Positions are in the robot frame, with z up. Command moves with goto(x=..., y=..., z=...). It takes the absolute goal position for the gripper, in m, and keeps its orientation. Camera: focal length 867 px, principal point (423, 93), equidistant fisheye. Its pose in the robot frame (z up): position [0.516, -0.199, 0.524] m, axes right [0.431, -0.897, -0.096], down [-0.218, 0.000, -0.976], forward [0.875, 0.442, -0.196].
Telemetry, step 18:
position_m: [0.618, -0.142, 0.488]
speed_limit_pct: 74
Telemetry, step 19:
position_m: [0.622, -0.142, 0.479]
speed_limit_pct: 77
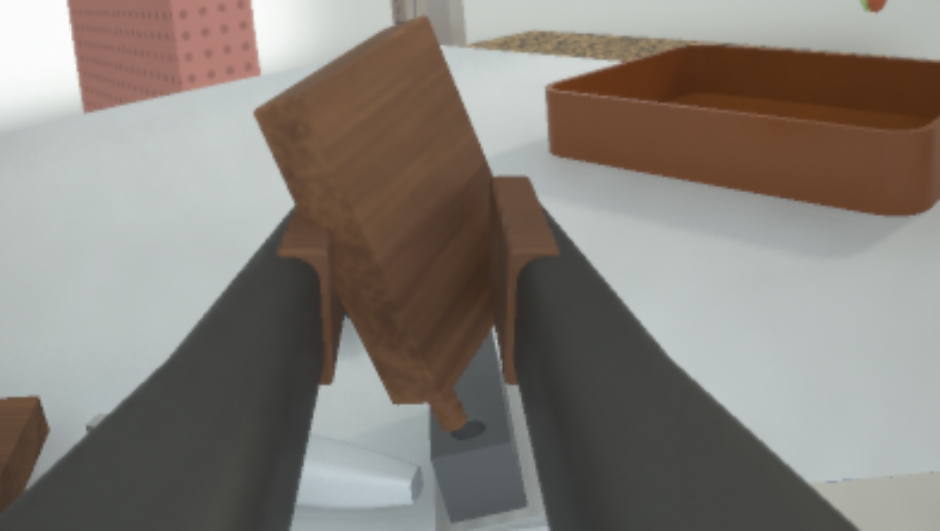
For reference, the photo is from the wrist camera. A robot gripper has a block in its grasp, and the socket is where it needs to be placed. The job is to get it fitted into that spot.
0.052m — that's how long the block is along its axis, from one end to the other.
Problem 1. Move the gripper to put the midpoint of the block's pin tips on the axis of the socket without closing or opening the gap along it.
goto(x=0.627, y=-0.135, z=0.478)

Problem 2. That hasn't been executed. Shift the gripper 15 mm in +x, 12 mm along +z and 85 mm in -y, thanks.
goto(x=0.637, y=-0.227, z=0.491)

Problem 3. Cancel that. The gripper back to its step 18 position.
goto(x=0.618, y=-0.142, z=0.488)
